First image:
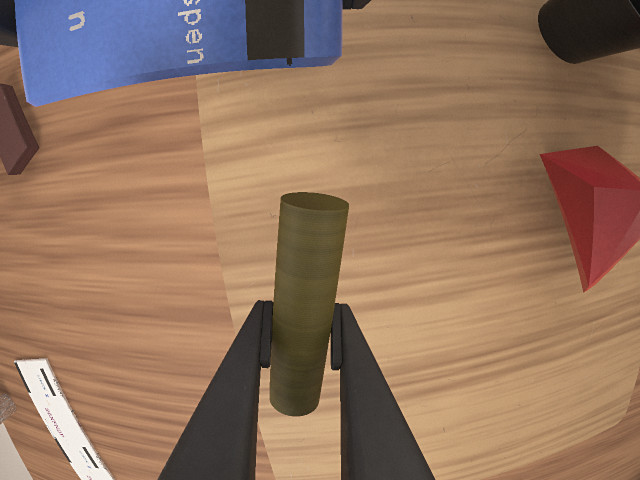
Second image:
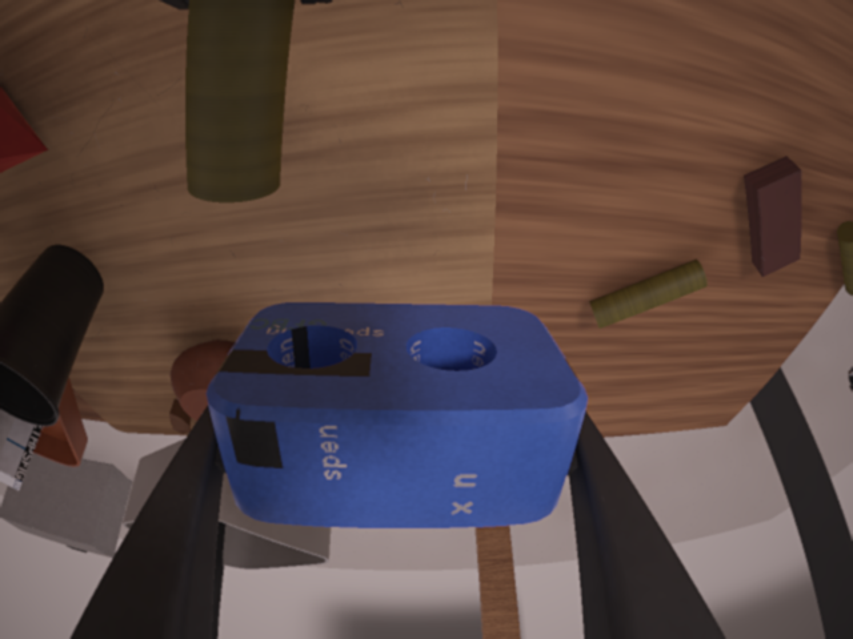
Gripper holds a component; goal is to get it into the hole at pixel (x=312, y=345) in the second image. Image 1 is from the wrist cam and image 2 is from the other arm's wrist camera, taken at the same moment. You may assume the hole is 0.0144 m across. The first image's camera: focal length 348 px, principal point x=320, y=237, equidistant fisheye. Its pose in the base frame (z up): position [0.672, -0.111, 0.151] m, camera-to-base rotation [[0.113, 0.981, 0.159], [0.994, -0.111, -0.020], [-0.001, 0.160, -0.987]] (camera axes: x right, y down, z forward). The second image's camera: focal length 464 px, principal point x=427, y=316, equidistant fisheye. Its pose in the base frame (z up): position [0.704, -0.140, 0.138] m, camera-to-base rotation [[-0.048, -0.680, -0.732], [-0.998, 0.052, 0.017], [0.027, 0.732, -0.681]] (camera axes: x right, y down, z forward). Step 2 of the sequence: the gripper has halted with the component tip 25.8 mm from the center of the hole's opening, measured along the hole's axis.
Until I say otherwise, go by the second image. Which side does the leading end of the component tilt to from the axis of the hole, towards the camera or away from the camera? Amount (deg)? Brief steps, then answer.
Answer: If it were straight, the component would be seen about 82° from end-on
It's seen about 69° from end-on
Its rear end leans 82 - 69 = 13° towards the camera, so its leading end points away from the camera
=> 13° away
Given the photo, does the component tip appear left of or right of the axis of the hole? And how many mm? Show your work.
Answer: Leading end at x=233, y=184, hole at x=312, y=345
Gap along the axis ≈ 25.8 mm
Pushed straight in, it lands at x=250, y=350
Its miss has a component of 62.5 px left
Scale that way ≈ 6.26 px/mm
Offset = 62.5 / 6.26 = 10.0 mm
=> 10.0 mm left
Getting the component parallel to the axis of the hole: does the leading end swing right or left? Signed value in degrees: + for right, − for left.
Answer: 3
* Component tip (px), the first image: x=315, y=200
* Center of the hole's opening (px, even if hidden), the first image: x=258, y=63
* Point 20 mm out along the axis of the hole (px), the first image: x=264, y=168
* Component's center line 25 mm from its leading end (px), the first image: x=303, y=311
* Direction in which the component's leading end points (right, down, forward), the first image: [0.11, -0.93, -0.35]
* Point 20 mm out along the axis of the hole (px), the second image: x=305, y=220
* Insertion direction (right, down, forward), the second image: [-0.05, 0.91, 0.41]
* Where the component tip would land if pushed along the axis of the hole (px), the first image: x=313, y=62
